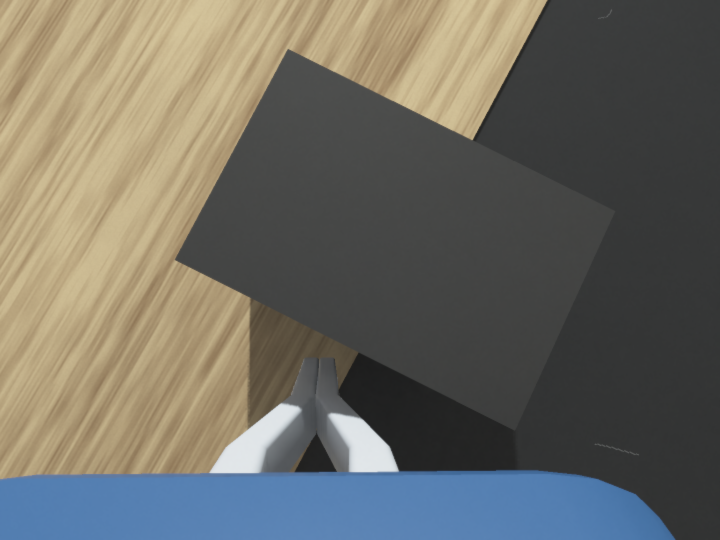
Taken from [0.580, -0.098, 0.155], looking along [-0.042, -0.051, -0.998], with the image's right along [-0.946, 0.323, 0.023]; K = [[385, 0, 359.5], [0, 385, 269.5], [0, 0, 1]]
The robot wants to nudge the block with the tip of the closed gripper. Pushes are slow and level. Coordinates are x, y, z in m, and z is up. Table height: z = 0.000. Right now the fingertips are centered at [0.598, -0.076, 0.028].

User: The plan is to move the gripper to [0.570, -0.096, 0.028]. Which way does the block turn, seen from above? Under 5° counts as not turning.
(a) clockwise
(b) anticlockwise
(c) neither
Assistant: b

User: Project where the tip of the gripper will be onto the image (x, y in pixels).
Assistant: [383, 289]

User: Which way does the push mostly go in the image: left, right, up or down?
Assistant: up

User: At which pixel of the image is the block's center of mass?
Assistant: [385, 251]

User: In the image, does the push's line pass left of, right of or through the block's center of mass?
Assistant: Right of it

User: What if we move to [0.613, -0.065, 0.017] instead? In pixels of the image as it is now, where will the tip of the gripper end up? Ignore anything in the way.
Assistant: [293, 413]
